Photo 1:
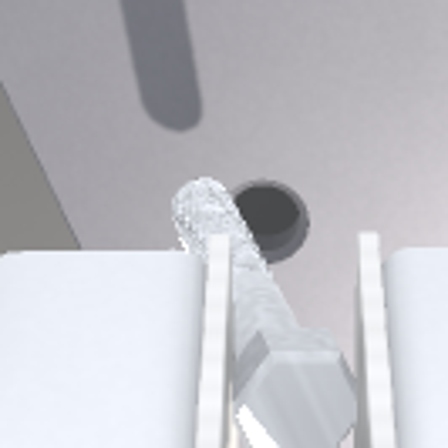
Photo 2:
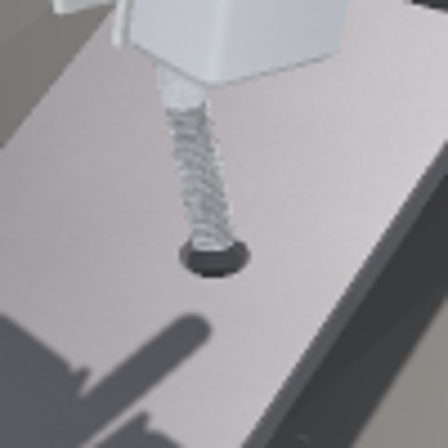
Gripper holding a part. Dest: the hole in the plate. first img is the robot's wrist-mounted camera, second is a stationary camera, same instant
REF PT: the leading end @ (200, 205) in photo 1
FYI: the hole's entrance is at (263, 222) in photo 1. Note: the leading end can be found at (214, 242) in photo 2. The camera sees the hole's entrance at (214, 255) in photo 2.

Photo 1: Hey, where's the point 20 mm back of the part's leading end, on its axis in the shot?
(255, 319)

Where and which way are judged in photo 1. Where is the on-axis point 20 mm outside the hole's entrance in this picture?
(246, 331)

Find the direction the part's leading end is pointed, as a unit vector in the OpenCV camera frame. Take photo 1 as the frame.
[-0.26, -0.24, 0.94]

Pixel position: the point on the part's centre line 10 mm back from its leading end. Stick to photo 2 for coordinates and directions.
(197, 159)

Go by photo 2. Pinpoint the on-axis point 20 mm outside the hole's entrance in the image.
(215, 110)

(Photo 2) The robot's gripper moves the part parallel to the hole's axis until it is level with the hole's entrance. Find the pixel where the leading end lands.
(214, 291)

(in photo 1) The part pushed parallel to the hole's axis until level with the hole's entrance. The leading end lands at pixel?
(209, 174)

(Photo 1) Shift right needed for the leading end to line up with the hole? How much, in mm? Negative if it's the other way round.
5.4

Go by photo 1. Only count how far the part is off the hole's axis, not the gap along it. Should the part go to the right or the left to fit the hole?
It should go to the right.

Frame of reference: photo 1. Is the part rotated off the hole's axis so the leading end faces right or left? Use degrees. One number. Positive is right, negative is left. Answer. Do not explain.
-16

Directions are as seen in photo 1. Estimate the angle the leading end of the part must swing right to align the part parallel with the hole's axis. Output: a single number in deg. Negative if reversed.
16

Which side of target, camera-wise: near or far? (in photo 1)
Near.

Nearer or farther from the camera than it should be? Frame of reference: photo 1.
nearer
